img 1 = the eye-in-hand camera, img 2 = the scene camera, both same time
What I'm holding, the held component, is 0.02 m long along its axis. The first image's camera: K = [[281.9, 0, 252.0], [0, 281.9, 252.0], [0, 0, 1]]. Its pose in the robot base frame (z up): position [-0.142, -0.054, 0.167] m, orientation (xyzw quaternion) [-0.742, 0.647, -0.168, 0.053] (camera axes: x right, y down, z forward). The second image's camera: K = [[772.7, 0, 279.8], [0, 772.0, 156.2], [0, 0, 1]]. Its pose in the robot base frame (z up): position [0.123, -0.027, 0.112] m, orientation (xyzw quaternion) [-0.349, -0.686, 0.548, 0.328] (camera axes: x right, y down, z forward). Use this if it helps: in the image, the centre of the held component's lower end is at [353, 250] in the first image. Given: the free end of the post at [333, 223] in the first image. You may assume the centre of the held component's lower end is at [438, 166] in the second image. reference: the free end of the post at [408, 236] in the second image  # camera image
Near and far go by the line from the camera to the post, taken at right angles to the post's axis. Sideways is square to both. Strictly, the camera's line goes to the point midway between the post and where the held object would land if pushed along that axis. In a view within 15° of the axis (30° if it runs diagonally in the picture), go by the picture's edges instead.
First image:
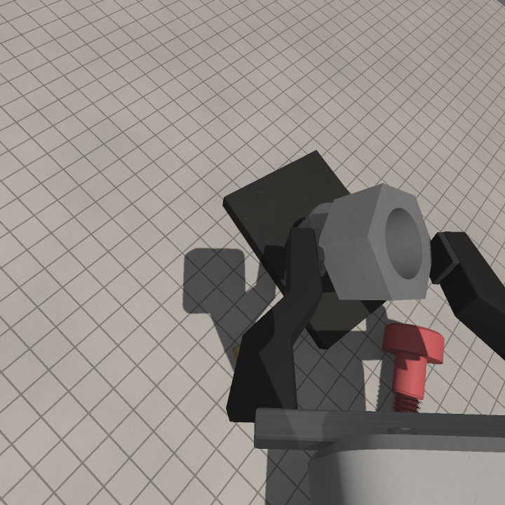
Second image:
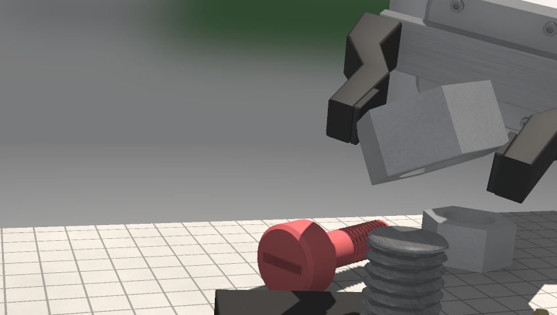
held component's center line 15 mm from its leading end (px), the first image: [389, 245]
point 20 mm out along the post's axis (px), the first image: [354, 204]
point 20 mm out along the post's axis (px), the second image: [414, 168]
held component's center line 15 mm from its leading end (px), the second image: [425, 119]
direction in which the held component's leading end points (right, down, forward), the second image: [0.26, 0.96, -0.13]
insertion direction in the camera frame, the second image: [-0.07, 0.98, 0.19]
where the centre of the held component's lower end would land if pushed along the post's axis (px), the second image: [432, 222]
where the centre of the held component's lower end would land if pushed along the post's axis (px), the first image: [333, 262]

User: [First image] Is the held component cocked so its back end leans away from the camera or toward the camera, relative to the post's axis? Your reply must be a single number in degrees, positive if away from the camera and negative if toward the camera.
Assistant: 16.4

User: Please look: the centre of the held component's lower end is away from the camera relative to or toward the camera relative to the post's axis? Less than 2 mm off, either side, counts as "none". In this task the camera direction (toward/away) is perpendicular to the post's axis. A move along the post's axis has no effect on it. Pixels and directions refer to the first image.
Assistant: toward

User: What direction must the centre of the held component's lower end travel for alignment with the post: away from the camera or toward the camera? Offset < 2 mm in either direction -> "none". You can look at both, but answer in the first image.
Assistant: away

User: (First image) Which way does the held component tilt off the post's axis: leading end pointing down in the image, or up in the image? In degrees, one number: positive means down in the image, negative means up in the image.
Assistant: -20.5

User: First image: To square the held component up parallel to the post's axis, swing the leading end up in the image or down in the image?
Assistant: down

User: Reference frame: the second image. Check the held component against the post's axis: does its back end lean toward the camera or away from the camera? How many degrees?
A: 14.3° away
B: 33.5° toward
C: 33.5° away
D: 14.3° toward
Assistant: A
